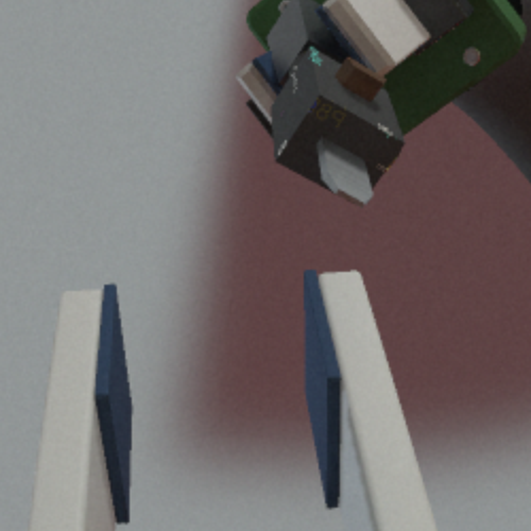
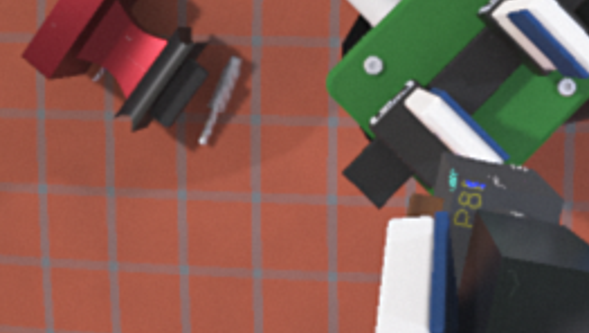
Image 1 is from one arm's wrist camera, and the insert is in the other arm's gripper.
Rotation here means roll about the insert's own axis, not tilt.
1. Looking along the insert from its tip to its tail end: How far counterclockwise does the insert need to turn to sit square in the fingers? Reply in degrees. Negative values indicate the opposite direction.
-17
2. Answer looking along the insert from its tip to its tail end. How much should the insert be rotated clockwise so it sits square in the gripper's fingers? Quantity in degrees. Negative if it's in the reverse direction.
17
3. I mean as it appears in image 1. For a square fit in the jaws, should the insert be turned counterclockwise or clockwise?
Clockwise
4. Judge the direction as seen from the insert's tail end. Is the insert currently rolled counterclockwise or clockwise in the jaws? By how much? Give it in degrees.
Clockwise, 17 degrees
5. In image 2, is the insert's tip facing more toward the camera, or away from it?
Away
